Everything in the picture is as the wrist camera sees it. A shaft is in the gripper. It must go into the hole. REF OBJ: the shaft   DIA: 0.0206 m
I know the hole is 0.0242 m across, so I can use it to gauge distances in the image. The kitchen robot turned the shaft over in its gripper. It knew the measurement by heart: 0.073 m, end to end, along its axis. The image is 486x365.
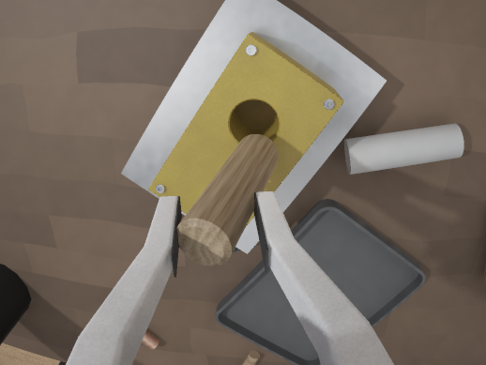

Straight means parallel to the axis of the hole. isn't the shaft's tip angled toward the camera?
yes
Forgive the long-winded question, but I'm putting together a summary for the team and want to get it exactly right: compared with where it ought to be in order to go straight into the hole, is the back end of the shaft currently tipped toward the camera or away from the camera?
Away
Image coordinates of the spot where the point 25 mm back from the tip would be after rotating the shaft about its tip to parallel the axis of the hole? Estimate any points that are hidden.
[256, 171]
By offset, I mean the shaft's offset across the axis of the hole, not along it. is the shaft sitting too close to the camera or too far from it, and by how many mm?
too far from the camera, 12.1 mm
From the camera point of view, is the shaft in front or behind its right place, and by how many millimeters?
Behind, 12.1 mm
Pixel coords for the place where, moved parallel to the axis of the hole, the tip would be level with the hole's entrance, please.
[259, 149]
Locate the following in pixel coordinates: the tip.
[258, 151]
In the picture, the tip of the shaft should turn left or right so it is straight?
left
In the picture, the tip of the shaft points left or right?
right
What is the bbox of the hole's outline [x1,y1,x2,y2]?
[229, 100, 278, 147]
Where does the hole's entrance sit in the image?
[254, 124]
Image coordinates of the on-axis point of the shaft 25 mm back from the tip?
[243, 177]
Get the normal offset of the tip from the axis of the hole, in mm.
12.9
